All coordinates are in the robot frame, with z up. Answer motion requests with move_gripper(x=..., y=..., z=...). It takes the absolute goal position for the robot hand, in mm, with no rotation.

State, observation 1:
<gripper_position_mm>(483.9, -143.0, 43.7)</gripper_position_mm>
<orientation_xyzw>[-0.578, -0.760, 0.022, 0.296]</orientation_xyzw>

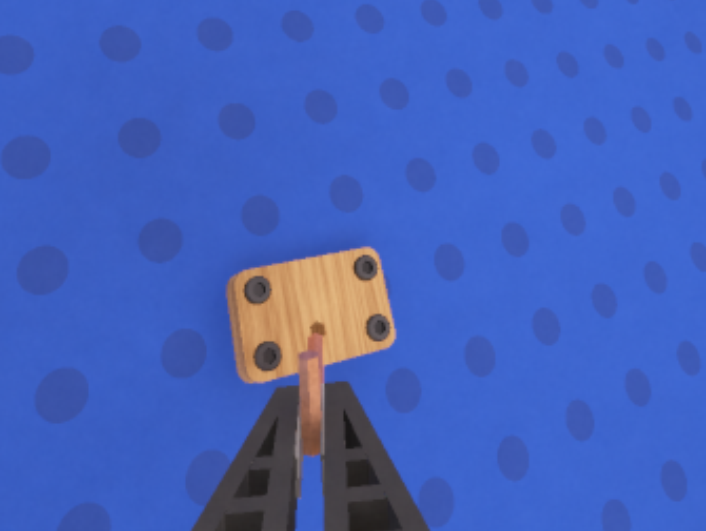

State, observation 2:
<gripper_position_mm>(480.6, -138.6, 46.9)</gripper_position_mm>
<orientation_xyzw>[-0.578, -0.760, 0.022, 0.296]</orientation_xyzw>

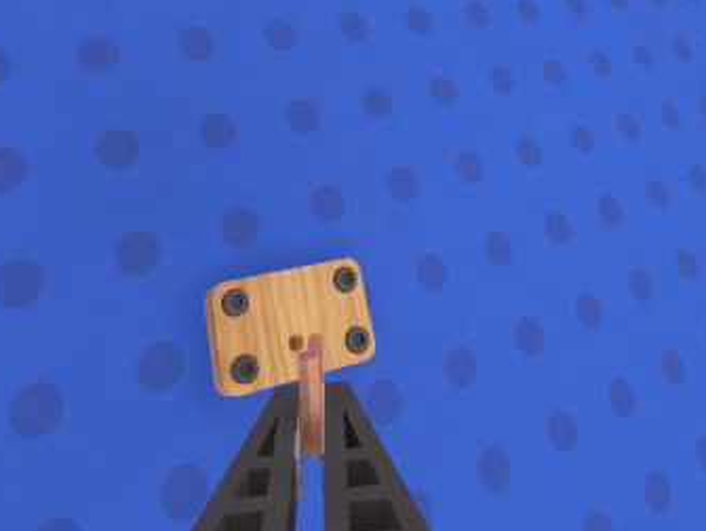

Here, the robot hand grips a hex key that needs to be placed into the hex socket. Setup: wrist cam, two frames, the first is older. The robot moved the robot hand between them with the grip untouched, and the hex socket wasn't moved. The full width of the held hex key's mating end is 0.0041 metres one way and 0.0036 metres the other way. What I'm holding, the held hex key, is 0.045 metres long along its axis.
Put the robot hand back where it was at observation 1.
move_gripper(x=483.9, y=-143.0, z=43.7)
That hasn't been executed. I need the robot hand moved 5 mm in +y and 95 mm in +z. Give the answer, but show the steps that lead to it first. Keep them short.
Now at (480.6, -138.6, 46.9)
Move by (0.0, 5.0, 95.0)
x: 480.6 + 0.0 = 480.6
y: -138.6 + 5.0 = -133.6
z: 46.9 + 95.0 = 141.9
So: move_gripper(x=480.6, y=-133.6, z=141.9)
